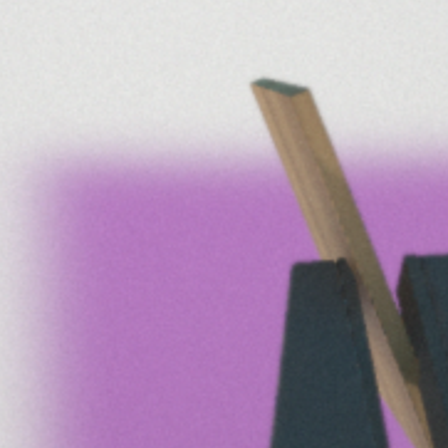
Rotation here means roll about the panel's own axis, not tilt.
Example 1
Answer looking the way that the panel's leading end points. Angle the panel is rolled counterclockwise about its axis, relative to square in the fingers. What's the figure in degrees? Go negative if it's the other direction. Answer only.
22

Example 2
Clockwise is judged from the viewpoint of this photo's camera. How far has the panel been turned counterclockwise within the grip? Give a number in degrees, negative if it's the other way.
22

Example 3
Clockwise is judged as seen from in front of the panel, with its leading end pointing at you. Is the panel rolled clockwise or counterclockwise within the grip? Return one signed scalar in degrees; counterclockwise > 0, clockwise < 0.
-22
